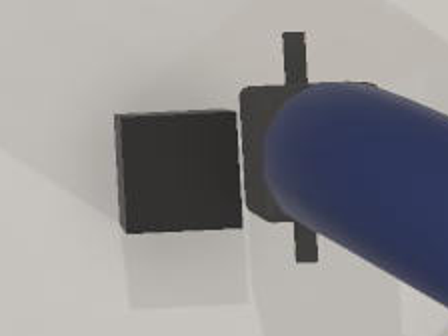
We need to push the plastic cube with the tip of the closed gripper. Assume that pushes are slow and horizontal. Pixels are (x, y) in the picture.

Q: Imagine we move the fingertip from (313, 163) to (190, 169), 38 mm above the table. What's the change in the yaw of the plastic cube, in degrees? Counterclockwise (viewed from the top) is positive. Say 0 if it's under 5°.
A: 0
